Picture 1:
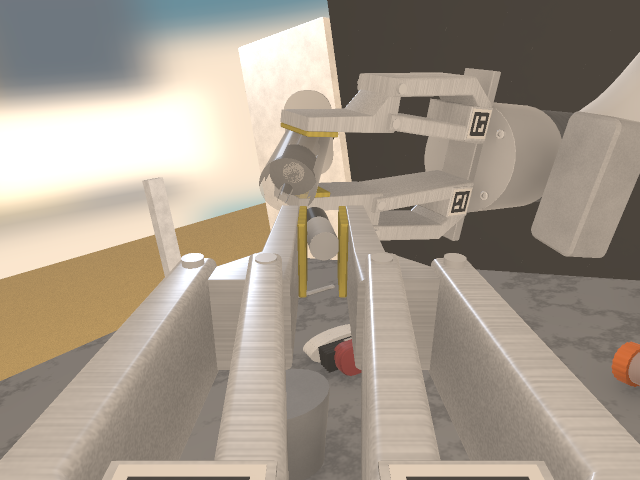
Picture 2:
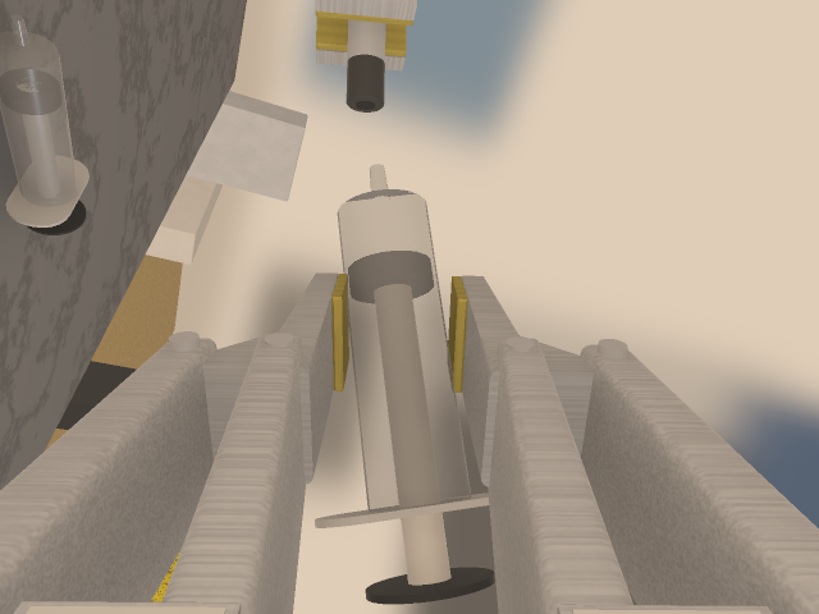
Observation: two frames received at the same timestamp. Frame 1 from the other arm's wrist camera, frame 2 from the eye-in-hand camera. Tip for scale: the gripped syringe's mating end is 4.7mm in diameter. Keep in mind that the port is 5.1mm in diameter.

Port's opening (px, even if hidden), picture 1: [314, 219]
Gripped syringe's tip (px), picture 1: [282, 199]
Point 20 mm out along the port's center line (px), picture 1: [307, 201]
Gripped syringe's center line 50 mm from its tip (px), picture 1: [300, 154]
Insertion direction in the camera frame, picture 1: [0.14, 0.38, -0.91]
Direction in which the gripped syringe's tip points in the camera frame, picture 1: [-0.09, 0.48, -0.87]
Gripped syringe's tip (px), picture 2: [376, 167]
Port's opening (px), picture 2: [365, 105]
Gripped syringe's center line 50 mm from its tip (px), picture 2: [401, 359]
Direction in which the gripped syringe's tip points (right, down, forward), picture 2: [-0.13, -0.95, 0.28]
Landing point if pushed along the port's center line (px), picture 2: [377, 122]
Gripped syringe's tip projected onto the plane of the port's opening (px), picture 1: [284, 209]
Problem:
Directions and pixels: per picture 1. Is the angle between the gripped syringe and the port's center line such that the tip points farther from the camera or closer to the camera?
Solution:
Farther
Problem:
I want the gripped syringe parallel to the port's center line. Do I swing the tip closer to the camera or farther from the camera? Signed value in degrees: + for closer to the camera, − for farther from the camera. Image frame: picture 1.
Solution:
3
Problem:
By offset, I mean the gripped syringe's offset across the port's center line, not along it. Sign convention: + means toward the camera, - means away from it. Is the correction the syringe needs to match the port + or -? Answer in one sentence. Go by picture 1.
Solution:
The correction is -.
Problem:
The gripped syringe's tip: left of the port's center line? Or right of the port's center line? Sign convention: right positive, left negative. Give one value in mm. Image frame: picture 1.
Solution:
-8.4
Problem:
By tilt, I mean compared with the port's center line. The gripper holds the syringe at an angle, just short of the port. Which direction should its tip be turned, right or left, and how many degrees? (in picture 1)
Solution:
Right, 15 degrees
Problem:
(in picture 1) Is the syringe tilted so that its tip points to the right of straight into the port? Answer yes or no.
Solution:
no
